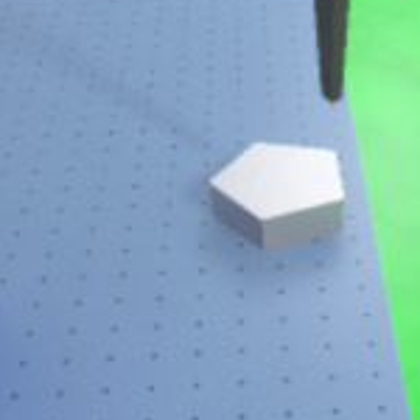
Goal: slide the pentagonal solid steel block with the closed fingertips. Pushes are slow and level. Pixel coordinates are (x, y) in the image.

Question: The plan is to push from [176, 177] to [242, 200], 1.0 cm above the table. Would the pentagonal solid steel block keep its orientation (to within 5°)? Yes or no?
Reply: No
